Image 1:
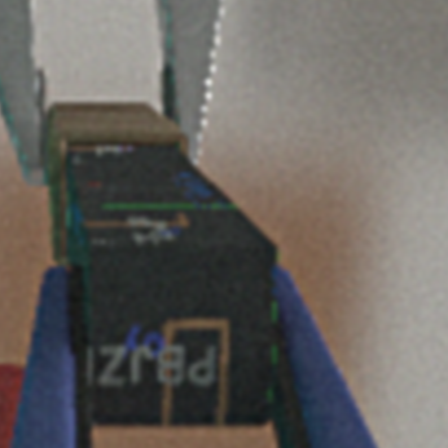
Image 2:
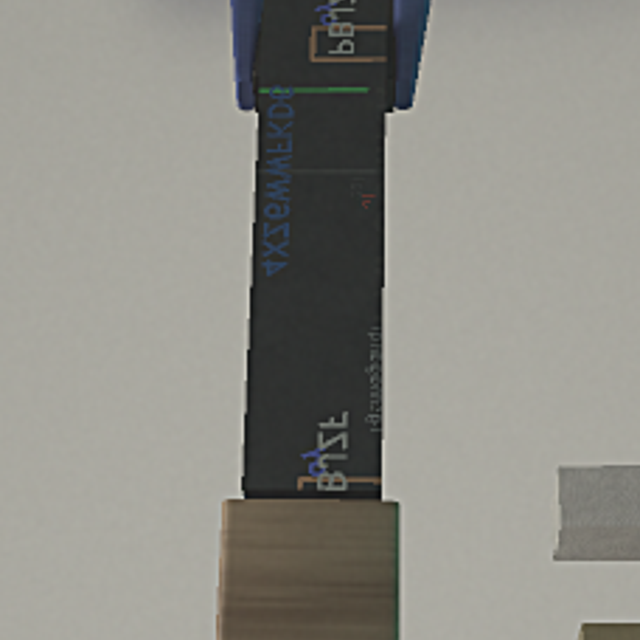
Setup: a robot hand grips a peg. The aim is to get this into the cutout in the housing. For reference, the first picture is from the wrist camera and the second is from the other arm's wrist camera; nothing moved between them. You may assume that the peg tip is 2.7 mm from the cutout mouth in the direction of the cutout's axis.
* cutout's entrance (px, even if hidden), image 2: (313, 529)
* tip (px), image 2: (313, 514)
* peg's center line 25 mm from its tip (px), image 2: (317, 379)
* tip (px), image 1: (121, 201)
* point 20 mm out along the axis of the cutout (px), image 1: (127, 215)
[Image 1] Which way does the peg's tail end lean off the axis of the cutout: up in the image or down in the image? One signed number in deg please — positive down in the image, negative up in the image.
0.0
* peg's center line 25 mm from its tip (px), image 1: (131, 223)
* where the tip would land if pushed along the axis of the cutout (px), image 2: (313, 529)
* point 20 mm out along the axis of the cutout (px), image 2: (316, 420)
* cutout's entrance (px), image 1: (120, 199)
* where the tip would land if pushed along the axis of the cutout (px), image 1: (120, 199)
